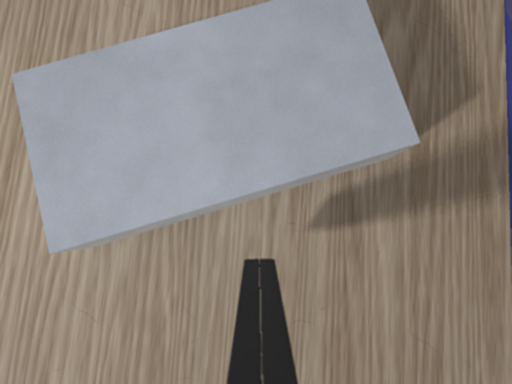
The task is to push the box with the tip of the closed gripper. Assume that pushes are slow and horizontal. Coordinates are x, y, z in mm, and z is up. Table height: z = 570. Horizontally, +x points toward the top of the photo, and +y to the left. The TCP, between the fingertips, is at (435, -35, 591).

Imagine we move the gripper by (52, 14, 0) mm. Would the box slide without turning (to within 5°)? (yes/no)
yes

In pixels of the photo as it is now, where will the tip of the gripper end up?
(229, 154)

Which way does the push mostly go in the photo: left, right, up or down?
up

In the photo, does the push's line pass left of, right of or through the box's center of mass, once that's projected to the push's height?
Through it
